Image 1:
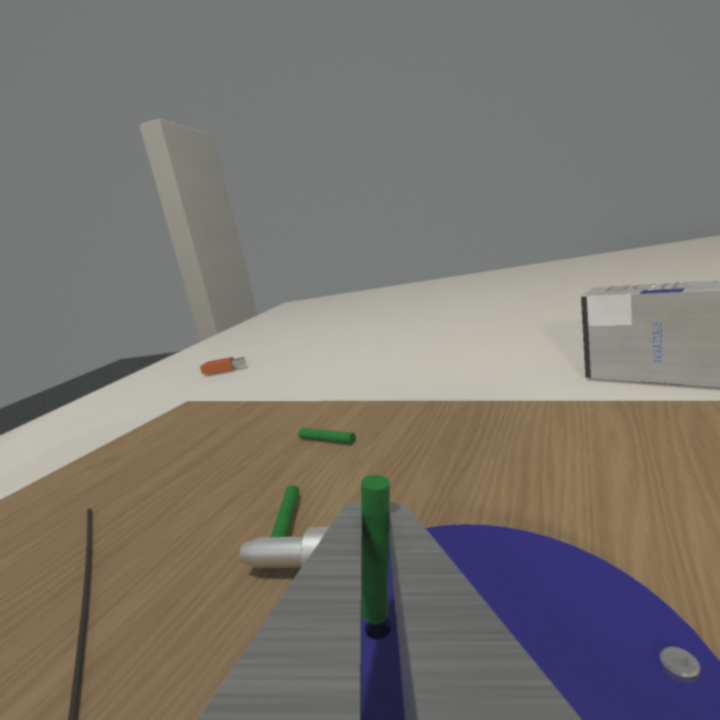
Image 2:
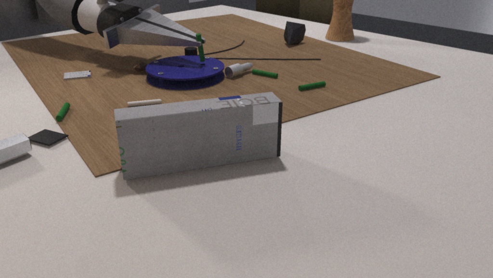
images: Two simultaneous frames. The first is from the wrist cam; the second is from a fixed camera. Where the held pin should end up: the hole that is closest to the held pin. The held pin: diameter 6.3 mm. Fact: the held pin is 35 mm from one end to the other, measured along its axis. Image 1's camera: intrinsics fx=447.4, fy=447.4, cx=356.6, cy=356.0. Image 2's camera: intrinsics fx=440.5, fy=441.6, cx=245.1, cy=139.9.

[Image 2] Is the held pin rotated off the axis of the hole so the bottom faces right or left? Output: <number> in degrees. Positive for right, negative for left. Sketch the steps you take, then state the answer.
Bottom at (202, 60)
30 mm back along its center line: (198, 38)
If it were straight, that would be at (201, 37)
The difference has a component of 2.8 px left
At about 0.82 px/mm, that's 2.8 / 0.82 = 3.4 mm
Its back end leans asin(3.4 / 30) = 7° that way, so its bottom points right
Answer: 7

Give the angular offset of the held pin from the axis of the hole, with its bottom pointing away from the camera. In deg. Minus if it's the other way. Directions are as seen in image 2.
8

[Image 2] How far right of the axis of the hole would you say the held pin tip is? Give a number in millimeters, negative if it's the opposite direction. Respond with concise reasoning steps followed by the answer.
Bottom at (202, 60), hole at (202, 64)
Gap along the axis ≈ 4.6 mm
Pushed straight in, it lands at (202, 64)
Its miss has a component of 0.0 px right
Scale that way ≈ 0.79 px/mm
Offset = 0.0 / 0.79 = 0.0 mm
Answer: 0.0
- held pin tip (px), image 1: (374, 612)
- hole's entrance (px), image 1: (378, 627)
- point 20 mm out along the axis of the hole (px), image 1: (363, 558)
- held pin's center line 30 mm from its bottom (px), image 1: (375, 502)
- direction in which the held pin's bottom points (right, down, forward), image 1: [0.01, 0.96, 0.27]
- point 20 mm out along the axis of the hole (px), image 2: (202, 48)
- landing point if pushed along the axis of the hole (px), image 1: (378, 627)

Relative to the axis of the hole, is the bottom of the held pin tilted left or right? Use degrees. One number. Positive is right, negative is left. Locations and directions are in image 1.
-10

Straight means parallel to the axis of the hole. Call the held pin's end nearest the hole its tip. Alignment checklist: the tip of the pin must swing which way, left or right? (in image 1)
right
